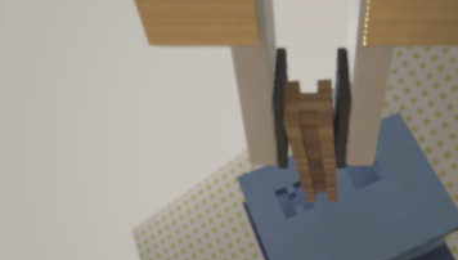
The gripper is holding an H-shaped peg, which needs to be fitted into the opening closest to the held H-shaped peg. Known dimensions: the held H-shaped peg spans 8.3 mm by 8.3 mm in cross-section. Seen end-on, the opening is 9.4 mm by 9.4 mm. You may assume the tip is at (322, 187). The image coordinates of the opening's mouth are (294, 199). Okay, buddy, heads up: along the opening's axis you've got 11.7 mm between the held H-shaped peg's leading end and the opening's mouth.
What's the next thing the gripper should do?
Swing the H-shaped peg's tail end 4° to the right, pivoting on its tip. Turn it 24° anticlockwise, as seen from its tail end. Shift the H-shaped peg 8 mm to the left and 1 mm away from the viewer. Then slide it straight in.
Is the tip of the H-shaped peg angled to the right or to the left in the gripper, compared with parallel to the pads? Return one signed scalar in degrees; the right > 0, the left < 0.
4
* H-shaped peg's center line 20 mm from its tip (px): (317, 159)
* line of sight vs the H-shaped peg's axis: 19°
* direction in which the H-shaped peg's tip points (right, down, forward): [0.07, 0.39, 0.92]
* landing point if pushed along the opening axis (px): (321, 201)
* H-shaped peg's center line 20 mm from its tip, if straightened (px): (323, 156)
